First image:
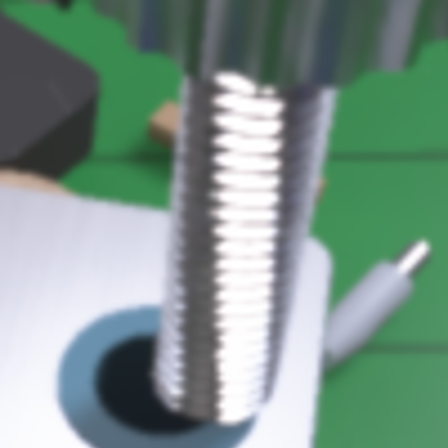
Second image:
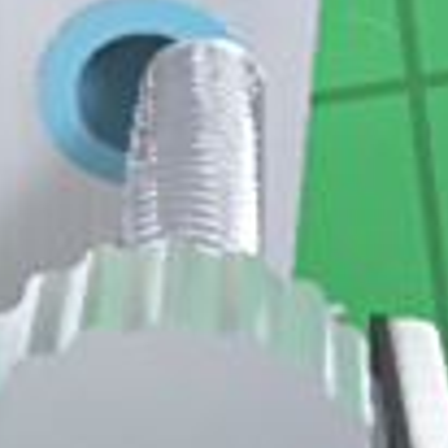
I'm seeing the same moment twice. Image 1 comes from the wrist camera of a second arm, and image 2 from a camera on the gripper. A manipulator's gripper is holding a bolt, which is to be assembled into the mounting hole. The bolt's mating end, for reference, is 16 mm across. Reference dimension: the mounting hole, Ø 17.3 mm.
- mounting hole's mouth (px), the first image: (158, 383)
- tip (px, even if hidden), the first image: (216, 377)
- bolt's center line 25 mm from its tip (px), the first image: (235, 244)
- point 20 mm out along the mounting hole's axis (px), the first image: (178, 282)
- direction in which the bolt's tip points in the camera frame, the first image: [0.06, 0.57, 0.82]
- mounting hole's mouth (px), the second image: (144, 95)
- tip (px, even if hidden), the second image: (203, 91)
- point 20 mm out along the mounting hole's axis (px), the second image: (142, 175)
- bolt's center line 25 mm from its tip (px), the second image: (194, 194)
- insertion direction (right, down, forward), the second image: [-0.03, -0.51, 0.86]
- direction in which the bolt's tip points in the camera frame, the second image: [0.03, -0.51, 0.86]
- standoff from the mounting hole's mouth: 1.4 mm
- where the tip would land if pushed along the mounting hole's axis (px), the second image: (202, 86)
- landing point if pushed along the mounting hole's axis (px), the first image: (214, 384)
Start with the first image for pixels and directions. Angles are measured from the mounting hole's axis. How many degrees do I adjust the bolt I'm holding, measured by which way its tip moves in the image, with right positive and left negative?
-3°
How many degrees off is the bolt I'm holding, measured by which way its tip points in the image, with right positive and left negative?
3°
